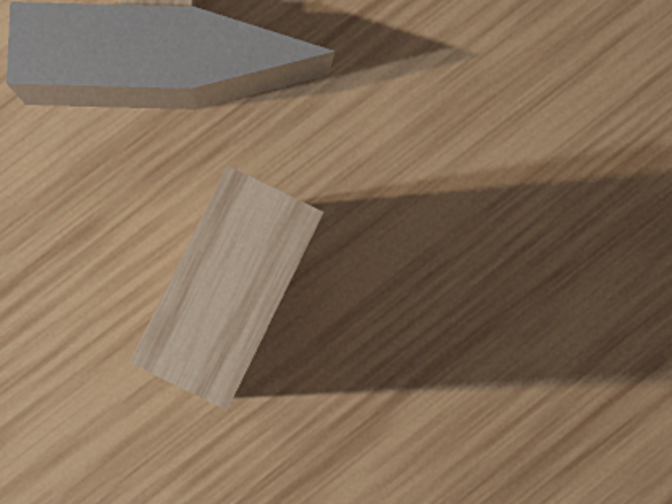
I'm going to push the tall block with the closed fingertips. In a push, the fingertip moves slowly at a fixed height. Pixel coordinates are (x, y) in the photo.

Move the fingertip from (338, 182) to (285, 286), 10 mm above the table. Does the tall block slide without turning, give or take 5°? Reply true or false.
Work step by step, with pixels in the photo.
In the photo, it goes mostly down.
The center of mass is at (230, 296). Projected to the push's height, it's at (232, 302).
The push's line passes right of the center of mass.
Pushing down, right of the center of mass, turns it clockwise.
Answer: false
